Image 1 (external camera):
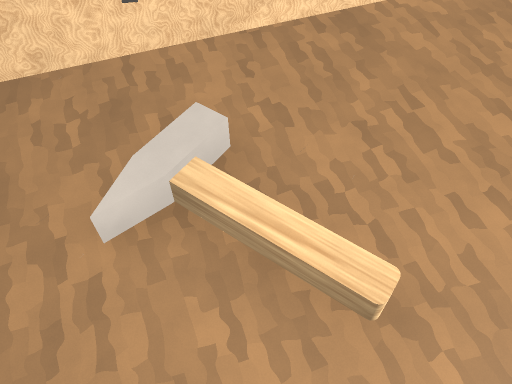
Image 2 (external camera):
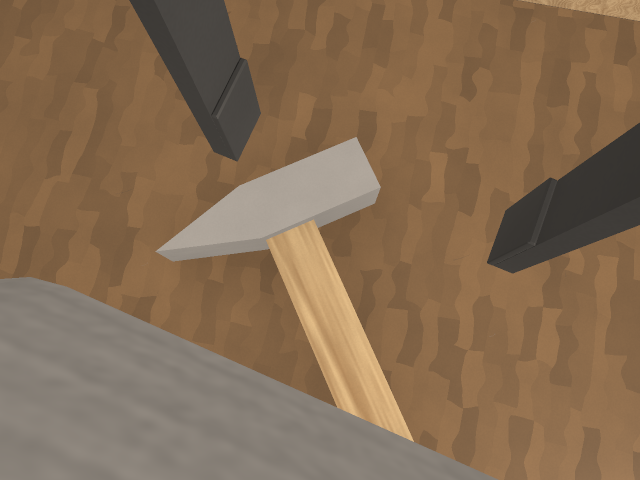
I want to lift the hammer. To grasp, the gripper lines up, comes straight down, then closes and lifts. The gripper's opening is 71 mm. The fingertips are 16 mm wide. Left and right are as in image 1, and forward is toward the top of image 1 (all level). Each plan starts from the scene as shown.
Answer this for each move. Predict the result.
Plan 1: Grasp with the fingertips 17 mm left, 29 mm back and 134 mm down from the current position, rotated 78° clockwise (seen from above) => A finger hits the hammer on the way in.
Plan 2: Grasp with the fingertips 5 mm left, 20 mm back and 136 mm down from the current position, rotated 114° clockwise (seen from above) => It swings in the fingers, since they grip too far from its center of mass.
